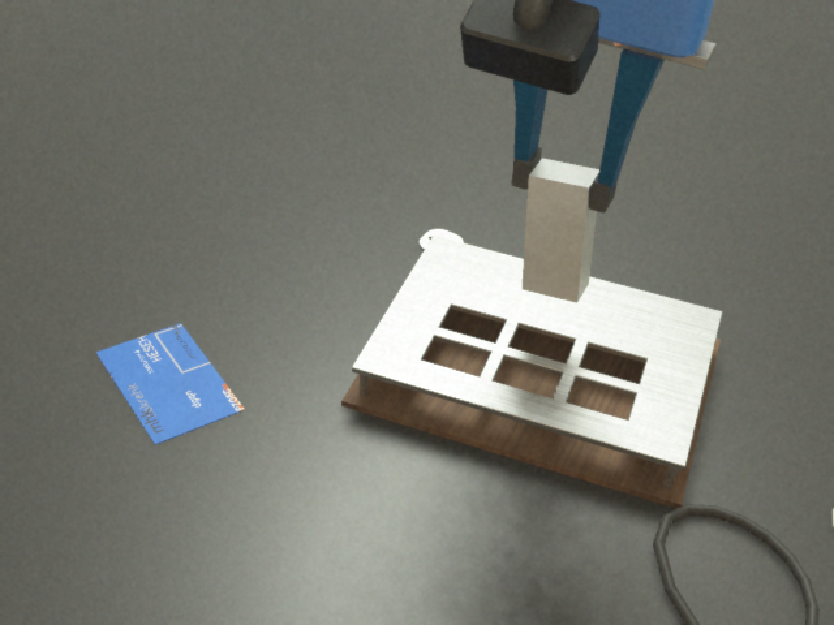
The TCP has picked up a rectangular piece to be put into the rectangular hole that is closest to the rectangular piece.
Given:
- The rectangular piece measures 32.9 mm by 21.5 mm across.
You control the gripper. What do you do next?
Tilt the rectangular piece's top 5 deg to the right and 4 deg toward the viewer, pivoting on its tip. Roll it 5 deg anticlockwise, as seen from its top. Move the rectangular piece 1.7 mm to the left and 8.1 mm toward the viewer. Then slide it straight in.

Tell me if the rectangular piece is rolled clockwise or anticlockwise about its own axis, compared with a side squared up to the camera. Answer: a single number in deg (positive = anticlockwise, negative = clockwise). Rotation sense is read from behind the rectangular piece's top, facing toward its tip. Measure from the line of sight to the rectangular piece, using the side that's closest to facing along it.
-16
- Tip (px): (555, 286)
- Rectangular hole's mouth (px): (542, 342)
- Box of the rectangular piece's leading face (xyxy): [521, 270, 589, 303]
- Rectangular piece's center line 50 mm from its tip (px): (561, 210)
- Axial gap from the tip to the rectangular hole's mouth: 35.9 mm
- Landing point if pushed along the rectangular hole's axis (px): (546, 334)
